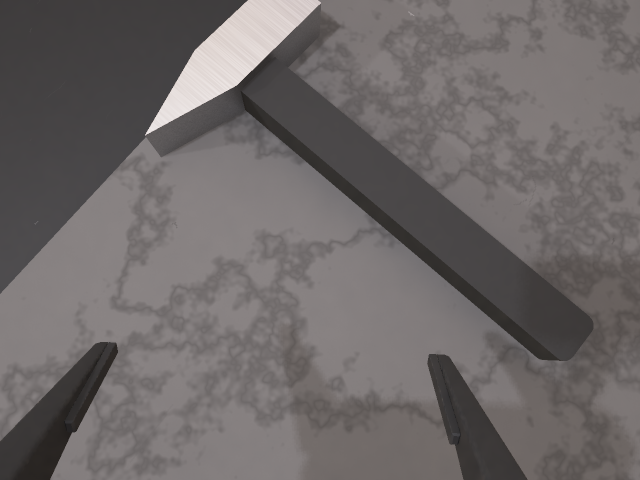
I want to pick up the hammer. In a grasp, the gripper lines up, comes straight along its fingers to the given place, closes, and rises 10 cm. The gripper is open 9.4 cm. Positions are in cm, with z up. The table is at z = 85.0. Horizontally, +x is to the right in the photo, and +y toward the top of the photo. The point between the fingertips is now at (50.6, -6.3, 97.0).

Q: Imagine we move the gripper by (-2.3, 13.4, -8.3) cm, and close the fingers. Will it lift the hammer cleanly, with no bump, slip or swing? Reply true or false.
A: false

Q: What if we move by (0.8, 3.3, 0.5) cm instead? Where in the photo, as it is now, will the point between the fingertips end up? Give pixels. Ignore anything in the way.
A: (299, 244)

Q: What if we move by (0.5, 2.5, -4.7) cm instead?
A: (293, 287)

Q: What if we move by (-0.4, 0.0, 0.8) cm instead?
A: (257, 352)

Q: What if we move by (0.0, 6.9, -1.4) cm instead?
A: (279, 154)

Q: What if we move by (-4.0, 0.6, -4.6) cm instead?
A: (177, 336)

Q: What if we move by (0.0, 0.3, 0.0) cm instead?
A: (274, 340)

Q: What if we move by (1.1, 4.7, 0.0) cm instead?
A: (311, 202)

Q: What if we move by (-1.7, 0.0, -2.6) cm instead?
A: (230, 352)
